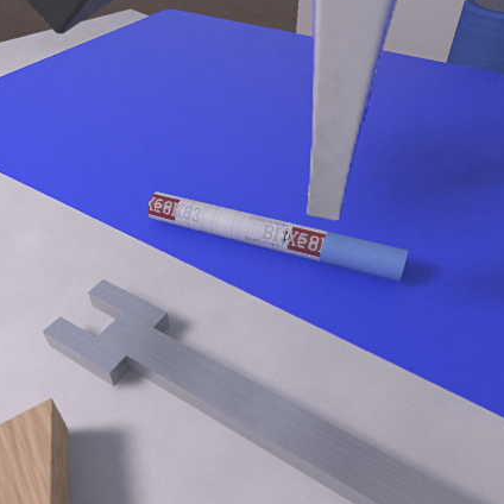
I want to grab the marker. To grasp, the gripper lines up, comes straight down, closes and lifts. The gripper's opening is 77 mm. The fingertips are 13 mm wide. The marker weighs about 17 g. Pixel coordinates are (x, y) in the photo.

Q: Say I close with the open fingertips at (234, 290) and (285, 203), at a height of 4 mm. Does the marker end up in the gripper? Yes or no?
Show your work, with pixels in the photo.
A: Way in: clear.
The fingers overlap it by 12 mm from their tips.
Width at the pads: 15 mm
Once gripped, the pads press on it head-on.
Weight: about 17 g
Center of mass: (269, 233), 3 mm horizontally from the middle of where it's gripped
The pads can hold that.
Answer: Yes
